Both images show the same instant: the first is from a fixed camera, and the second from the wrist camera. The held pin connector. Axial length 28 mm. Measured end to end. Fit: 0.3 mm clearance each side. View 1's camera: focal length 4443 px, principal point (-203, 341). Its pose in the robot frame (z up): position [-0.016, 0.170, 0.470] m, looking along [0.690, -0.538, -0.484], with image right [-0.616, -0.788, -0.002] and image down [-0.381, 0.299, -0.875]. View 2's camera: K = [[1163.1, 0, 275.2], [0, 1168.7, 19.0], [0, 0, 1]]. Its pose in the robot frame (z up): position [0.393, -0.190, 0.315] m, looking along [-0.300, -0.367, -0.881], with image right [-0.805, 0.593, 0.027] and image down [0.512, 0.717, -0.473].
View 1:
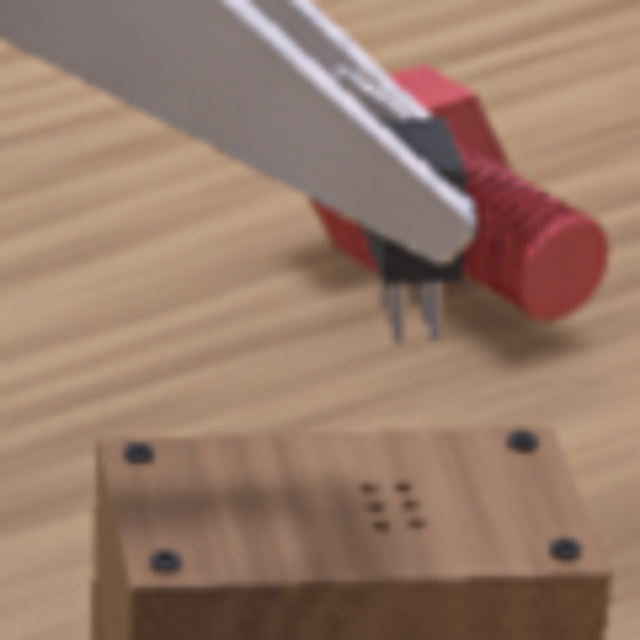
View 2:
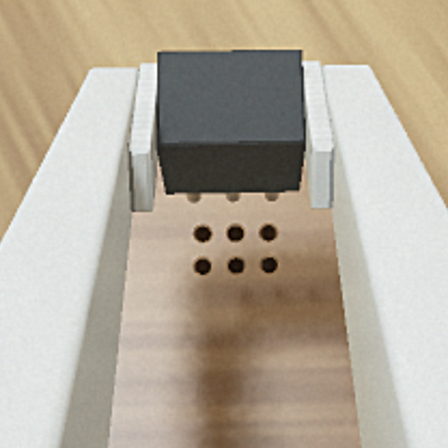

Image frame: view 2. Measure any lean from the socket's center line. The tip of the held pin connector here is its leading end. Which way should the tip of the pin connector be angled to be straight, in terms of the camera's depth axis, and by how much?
Toward the camera, 2°
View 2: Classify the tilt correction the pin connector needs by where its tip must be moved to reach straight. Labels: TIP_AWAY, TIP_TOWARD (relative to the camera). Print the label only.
TIP_TOWARD
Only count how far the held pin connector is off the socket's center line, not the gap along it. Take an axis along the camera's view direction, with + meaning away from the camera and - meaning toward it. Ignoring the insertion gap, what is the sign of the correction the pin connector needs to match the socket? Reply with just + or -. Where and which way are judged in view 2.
-
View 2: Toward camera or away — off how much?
0.6 mm away from the camera.
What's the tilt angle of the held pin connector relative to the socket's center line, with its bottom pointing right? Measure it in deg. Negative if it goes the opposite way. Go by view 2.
0
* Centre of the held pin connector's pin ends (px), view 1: (410, 321)
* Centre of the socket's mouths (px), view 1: (393, 505)
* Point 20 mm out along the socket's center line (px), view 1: (402, 383)
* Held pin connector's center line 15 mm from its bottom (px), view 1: (413, 226)
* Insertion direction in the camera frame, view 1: [0.00, 0.88, 0.48]
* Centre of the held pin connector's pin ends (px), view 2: (232, 176)
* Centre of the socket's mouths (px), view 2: (236, 249)
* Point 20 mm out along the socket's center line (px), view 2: (235, 205)
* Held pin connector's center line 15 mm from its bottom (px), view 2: (231, 136)
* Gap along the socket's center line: 29.8 mm
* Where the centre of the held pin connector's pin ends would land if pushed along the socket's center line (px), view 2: (233, 245)
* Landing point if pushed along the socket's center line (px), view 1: (397, 503)
